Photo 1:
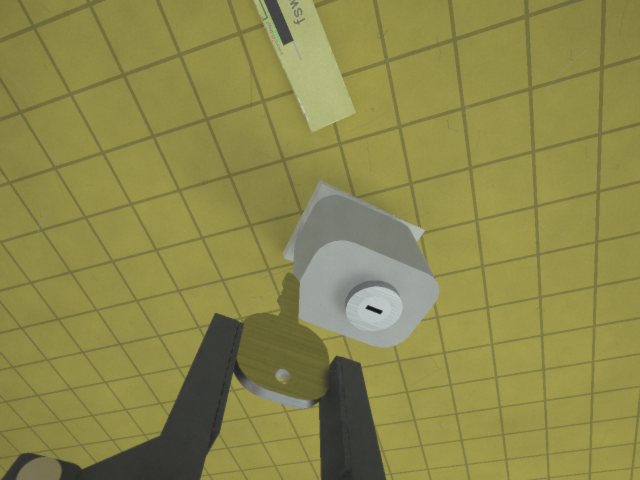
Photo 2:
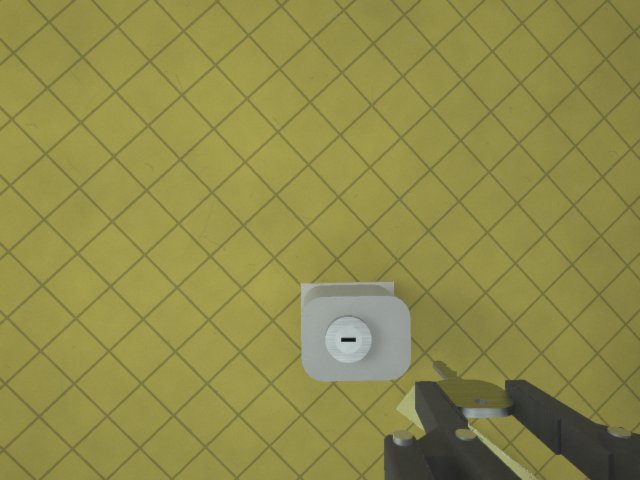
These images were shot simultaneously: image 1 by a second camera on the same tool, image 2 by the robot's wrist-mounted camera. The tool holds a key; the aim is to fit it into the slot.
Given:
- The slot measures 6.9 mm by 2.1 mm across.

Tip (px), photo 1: [289, 275]
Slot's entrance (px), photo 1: [374, 309]
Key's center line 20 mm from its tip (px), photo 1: [286, 315]
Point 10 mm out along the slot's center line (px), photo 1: [378, 327]
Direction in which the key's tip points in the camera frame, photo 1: [-0.01, -0.48, 0.88]
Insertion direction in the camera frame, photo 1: [-0.01, -0.48, 0.88]
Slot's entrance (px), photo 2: [348, 339]
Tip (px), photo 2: [438, 362]
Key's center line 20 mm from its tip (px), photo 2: [455, 380]
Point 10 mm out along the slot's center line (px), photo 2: [350, 346]
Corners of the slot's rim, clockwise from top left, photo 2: [341, 337], [355, 337], [355, 341], [341, 342]
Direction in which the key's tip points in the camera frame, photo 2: [0.00, -0.01, 1.00]
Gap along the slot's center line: 10.9 mm
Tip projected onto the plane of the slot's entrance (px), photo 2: [430, 355]
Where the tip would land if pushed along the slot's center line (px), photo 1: [291, 257]
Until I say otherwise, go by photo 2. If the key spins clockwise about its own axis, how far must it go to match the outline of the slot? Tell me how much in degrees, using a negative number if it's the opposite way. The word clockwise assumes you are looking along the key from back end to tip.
-0.2
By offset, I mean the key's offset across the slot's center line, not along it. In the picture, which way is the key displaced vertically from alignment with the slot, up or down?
Down
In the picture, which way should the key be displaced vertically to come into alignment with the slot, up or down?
Up
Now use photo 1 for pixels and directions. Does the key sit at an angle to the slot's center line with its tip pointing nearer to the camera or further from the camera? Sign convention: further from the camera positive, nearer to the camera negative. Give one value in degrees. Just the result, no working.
0.0
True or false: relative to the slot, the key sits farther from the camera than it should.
False
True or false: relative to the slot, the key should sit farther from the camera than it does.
True
